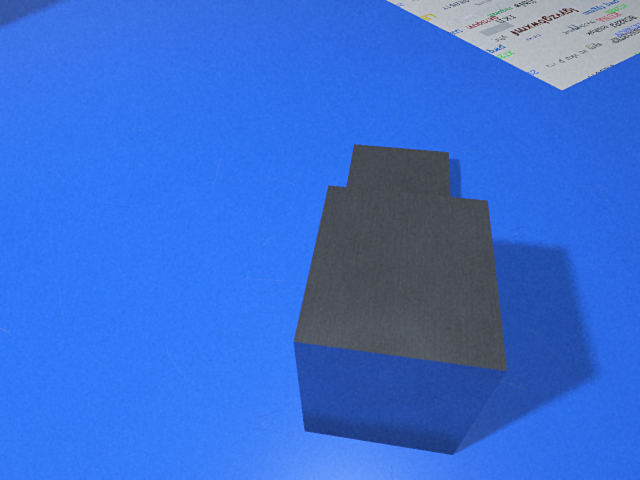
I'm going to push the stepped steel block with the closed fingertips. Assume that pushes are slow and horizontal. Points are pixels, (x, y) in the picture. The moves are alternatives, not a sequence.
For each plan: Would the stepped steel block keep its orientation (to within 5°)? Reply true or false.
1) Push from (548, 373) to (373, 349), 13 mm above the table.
false
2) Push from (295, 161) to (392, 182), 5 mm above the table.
false
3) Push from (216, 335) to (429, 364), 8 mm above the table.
false
